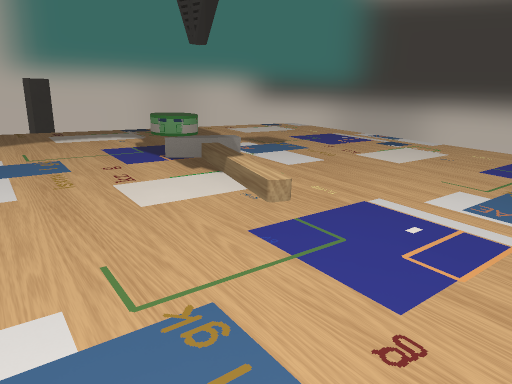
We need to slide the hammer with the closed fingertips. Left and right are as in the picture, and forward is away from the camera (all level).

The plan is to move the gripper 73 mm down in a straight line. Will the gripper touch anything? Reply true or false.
false
